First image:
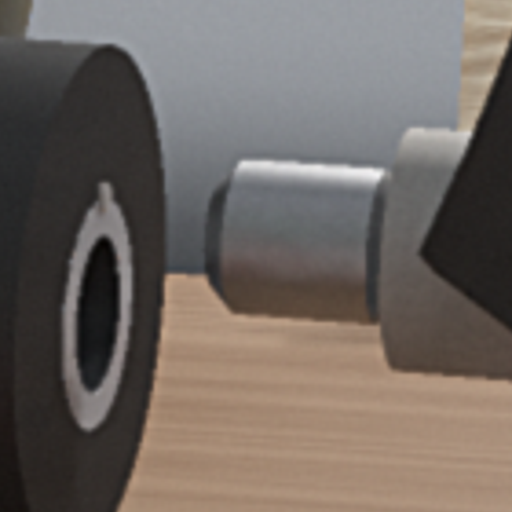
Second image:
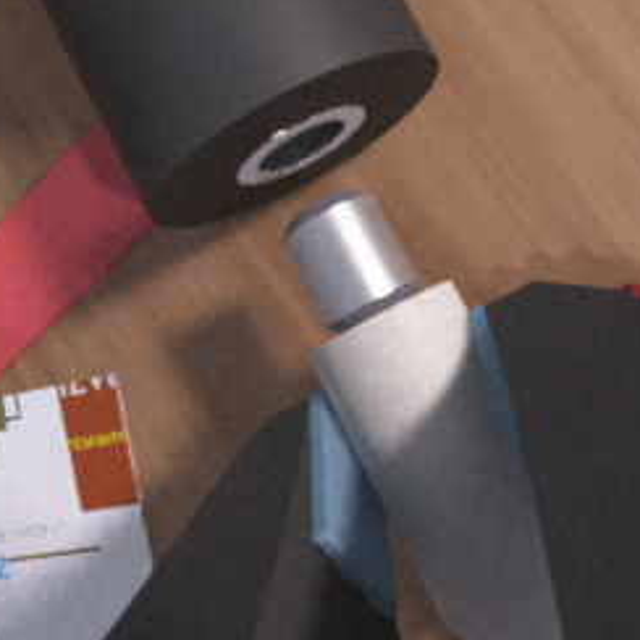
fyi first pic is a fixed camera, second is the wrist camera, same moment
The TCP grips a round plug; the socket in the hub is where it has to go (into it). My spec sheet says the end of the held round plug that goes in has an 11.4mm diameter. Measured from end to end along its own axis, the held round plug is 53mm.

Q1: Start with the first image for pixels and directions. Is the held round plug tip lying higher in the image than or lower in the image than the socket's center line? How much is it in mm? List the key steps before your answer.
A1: Tip at (217, 235), socket at (97, 314)
Gap along the axis ≈ 8.9 mm
Pushed straight in, it lands at (101, 226)
Its miss has a component of 87.8 px up in the image
Scale that way ≈ 13.48 px/mm
Offset = 87.8 / 13.48 = 6.5 mm
So: 6.5 mm higher

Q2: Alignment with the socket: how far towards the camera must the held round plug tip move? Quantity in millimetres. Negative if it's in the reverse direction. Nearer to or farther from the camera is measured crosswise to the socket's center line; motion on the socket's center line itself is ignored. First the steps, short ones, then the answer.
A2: The first image: tip at (217, 235), socket at (97, 314)
The second image: tip at (320, 207), socket at (301, 147)
Let g be the gap along the axis, d the offset away from the first image's camera, and s the offset downward in the first image
s ≈ -6.5 mm
In the first image it looks 8.3 mm out along the axis: 0.96 g + 0.28 d = 8.3
In the second image it looks -1.3 mm across the axis (right is positive): 1.0 d + 0.04 s = -1.3
Solving: g = 8.9 mm, d = -1.0 mm
So: -1.0

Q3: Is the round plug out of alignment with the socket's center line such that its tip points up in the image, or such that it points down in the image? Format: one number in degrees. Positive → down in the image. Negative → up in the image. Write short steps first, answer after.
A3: Tip at (217, 235)
10 mm back along its center line: (350, 245)
If it were straight, that would be at (350, 245)
The difference has a component of 0.0 px down in the image
At about 13.71 px/mm, that's 0.0 / 13.71 = 0.0 mm
Its rear end leans asin(0.0 / 10) = 0° that way
So: 0
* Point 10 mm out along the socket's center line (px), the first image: (228, 324)
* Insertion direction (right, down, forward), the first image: [-0.98, -0.08, 0.19]
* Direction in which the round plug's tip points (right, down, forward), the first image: [-0.98, -0.08, 0.19]
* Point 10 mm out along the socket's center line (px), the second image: (339, 219)
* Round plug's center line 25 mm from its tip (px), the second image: (426, 408)
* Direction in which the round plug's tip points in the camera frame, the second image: [-0.46, -0.88, 0.10]
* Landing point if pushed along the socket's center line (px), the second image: (284, 138)

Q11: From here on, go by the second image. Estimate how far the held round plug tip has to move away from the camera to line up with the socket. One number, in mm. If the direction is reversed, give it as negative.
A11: +6.5

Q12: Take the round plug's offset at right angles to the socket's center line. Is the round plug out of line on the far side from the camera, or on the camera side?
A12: On the camera side, 6.5 mm.
